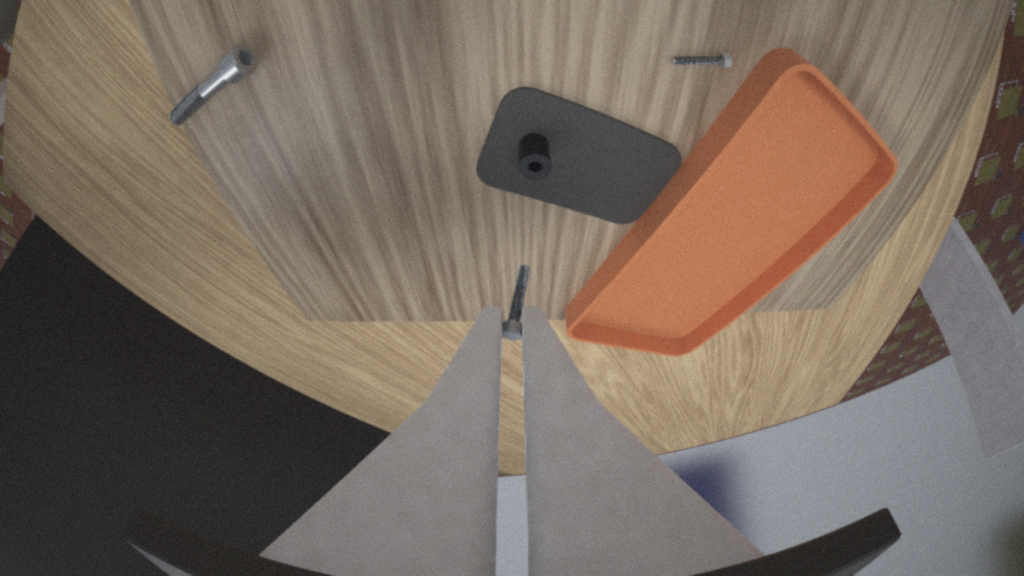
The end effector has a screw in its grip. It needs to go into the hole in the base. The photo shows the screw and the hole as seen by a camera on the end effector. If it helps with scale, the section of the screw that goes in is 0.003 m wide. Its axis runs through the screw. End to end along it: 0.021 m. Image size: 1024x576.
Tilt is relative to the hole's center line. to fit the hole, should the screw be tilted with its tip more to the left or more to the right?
left
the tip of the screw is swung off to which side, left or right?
right
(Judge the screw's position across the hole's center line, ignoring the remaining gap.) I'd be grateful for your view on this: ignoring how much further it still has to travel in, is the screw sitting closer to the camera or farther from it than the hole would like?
farther
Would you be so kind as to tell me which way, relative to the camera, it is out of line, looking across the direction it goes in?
Away from the camera
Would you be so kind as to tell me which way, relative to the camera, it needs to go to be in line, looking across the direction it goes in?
Toward the camera
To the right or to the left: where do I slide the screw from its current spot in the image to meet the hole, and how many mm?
To the right, 4.5 mm
